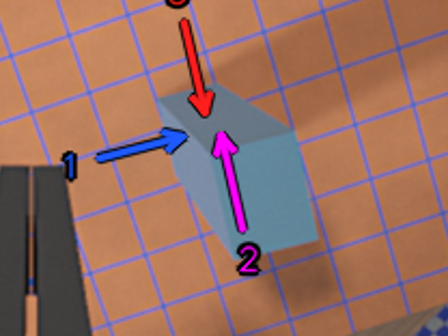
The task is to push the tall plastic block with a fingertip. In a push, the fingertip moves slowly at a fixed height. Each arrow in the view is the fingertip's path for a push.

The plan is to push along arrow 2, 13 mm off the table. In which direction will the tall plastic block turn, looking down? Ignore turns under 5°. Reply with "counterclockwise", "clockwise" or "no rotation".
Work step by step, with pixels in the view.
The push goes from [242, 229] to [221, 135].
In the view, it goes mostly up.
The center of mass is at [224, 157]. Projected to the push's height, it's at [202, 135].
The push's line passes right of the center of mass.
Pushing up, right of the center of mass, turns it counterclockwise.
Answer: counterclockwise
